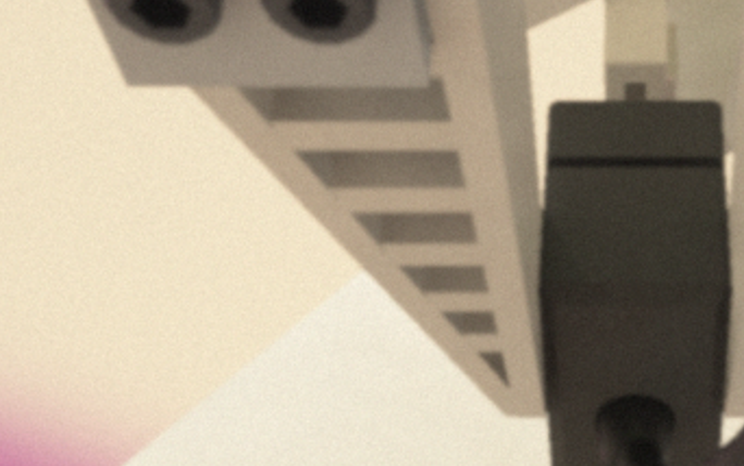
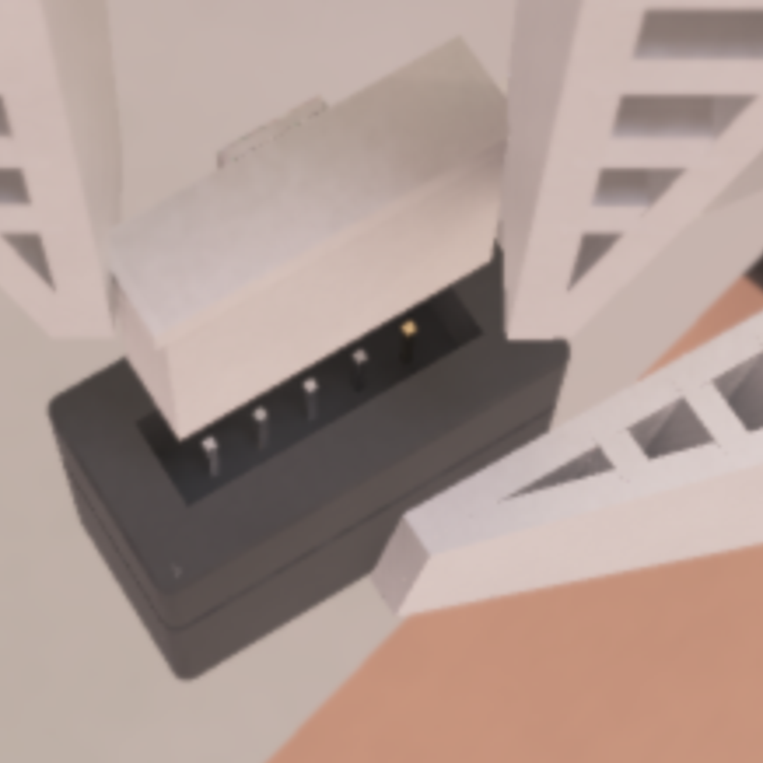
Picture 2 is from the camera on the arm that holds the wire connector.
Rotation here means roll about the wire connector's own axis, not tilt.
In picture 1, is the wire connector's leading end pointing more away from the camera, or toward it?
toward

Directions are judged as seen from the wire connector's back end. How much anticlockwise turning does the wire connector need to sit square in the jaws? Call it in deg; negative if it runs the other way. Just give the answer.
-32
